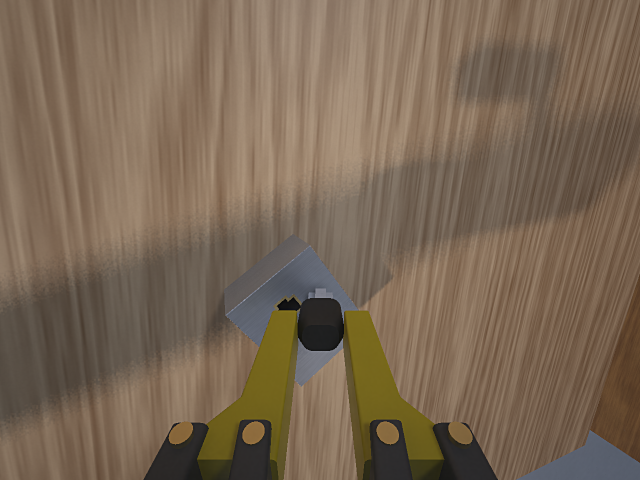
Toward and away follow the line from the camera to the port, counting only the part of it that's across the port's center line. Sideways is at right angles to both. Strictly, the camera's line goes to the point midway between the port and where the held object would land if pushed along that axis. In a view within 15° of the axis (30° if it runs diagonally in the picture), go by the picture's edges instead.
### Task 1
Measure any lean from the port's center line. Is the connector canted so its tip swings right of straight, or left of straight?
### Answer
Right
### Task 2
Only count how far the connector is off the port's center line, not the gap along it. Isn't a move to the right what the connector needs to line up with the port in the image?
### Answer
No
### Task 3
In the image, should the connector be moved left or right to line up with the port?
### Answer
Left
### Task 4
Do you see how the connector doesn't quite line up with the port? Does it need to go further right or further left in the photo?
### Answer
It needs to go further left.
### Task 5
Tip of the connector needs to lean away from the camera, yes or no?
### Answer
No
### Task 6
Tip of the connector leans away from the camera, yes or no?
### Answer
Yes
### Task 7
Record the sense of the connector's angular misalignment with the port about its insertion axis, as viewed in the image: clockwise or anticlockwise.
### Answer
clockwise
